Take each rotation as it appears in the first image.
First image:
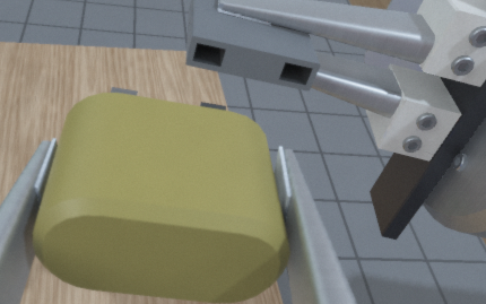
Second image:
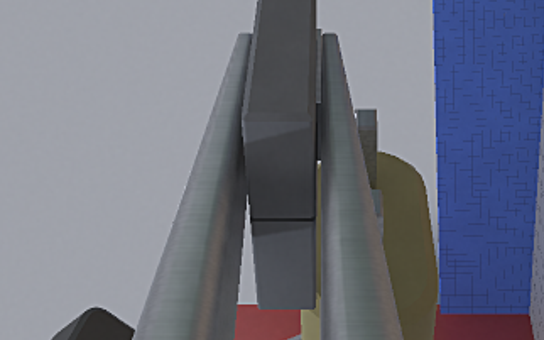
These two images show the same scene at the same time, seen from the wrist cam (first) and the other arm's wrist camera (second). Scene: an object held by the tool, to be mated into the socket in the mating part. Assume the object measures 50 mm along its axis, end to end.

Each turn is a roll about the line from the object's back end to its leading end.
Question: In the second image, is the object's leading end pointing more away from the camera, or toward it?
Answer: Toward
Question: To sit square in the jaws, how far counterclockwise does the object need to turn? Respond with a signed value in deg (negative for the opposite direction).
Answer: 10
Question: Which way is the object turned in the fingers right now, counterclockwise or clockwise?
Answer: Clockwise
